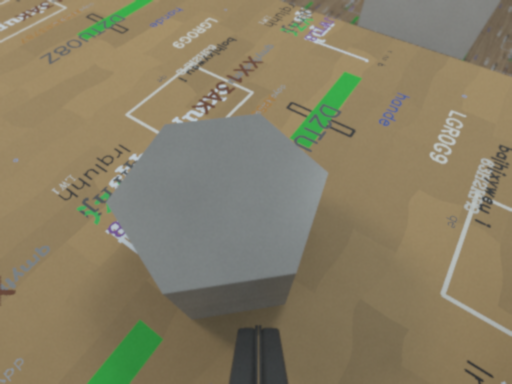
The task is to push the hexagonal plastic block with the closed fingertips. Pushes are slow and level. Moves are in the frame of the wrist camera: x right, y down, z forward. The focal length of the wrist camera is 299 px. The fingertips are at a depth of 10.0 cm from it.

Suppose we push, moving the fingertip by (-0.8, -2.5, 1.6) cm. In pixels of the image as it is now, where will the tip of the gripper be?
(236, 254)

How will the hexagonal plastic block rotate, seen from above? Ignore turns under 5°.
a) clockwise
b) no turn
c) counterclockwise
b
